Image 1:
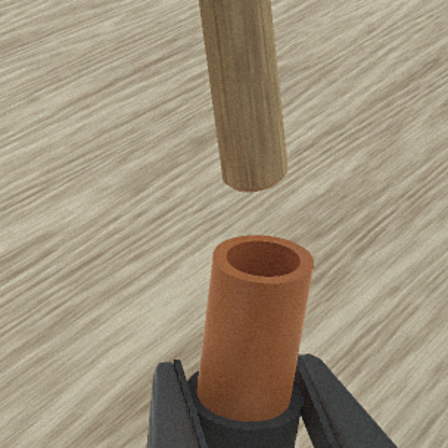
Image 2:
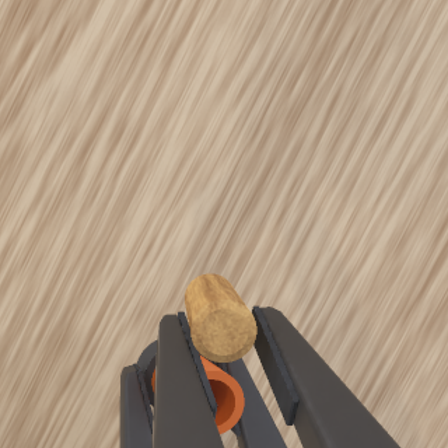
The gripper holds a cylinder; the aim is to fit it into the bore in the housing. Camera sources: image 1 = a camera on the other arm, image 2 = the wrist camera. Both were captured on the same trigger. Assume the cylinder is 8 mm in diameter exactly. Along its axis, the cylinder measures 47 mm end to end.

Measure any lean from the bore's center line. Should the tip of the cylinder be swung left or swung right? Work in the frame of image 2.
It should be swung left.

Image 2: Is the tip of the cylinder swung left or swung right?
It's swung right.

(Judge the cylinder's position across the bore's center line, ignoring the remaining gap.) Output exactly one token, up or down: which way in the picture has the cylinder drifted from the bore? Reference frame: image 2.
up

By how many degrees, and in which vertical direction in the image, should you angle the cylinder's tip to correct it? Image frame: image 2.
2° up

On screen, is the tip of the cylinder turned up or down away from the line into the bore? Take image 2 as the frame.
down
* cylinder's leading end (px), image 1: [256, 182]
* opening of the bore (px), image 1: [263, 258]
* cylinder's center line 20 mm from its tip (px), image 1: [237, 23]
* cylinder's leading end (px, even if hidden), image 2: [209, 297]
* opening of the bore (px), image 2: [210, 403]
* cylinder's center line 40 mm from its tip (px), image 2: [221, 325]
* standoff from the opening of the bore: 0.8 mm
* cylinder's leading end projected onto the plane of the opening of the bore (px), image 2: [208, 296]
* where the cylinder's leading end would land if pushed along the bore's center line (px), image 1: [255, 188]

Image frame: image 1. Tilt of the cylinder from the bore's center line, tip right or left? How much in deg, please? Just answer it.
right, 13°

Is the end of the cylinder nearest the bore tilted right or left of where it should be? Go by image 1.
right
